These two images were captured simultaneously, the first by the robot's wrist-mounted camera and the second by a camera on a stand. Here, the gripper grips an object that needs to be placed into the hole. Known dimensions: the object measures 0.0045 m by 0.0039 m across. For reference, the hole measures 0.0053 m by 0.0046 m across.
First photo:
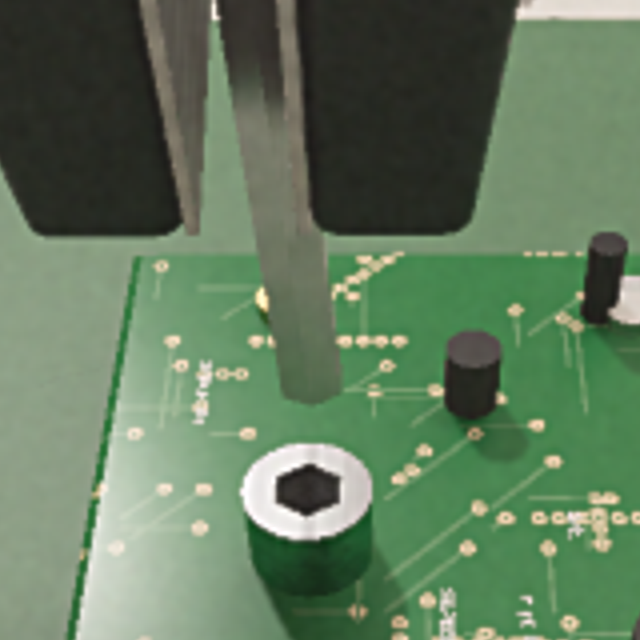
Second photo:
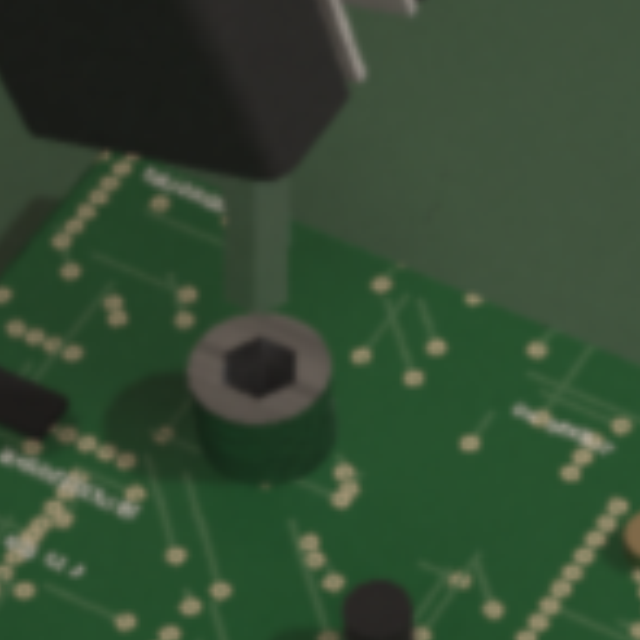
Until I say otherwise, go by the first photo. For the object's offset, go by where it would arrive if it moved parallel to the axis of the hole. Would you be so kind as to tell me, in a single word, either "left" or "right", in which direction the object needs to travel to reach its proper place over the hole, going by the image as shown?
left
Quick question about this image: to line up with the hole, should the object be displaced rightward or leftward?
It should be displaced leftward.
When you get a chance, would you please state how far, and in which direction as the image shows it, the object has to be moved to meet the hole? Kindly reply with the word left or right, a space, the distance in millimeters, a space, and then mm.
left 0.8 mm
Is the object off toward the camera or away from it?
away
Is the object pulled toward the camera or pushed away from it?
pushed
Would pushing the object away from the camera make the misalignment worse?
Yes
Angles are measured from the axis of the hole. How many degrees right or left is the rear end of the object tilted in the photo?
4.2° left.
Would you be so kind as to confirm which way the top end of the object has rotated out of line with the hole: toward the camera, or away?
Away
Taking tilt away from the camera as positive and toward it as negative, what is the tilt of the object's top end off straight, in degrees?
+3.3°
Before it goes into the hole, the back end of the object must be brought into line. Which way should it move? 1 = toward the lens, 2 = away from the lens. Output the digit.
1
